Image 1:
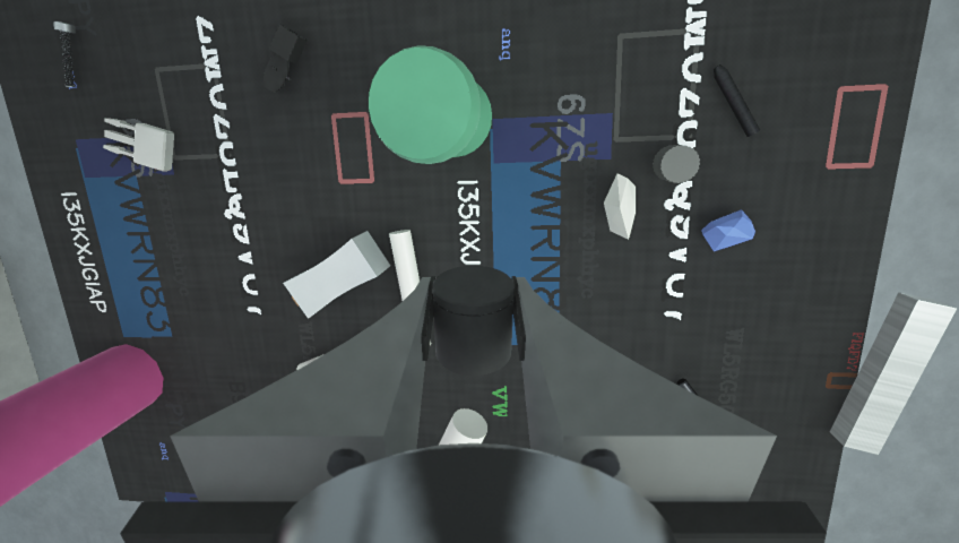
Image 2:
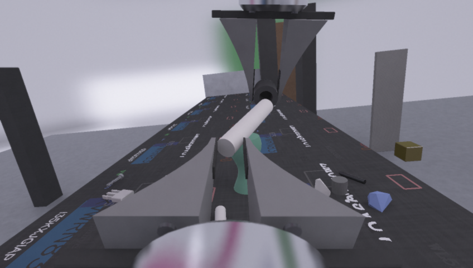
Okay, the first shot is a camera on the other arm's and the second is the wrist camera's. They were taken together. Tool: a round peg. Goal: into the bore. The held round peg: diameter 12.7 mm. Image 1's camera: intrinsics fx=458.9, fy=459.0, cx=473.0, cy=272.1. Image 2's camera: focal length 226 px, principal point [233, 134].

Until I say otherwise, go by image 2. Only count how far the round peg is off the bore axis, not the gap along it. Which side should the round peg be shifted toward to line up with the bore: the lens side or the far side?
the far side
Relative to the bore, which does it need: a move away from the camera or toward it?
away
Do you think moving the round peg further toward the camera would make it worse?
Yes
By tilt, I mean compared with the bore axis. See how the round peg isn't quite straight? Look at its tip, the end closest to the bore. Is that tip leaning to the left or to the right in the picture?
Right
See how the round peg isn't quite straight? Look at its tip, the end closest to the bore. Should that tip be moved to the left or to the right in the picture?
Left
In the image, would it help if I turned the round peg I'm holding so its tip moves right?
No
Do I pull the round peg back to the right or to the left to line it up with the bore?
right
